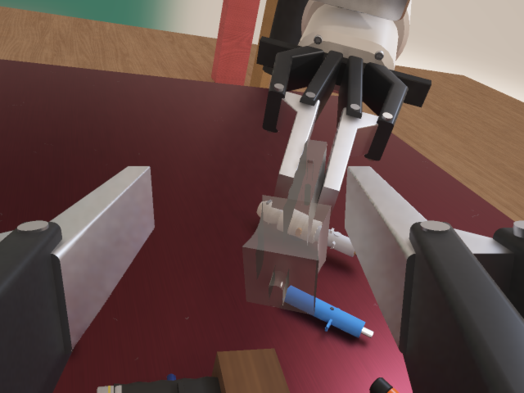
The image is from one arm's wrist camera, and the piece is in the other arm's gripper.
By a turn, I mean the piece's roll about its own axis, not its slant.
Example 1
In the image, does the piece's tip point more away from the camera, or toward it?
toward

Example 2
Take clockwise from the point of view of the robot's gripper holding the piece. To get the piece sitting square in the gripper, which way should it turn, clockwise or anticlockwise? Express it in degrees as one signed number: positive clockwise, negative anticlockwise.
-10

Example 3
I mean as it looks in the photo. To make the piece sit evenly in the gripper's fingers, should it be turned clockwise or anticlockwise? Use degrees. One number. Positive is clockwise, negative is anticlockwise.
10
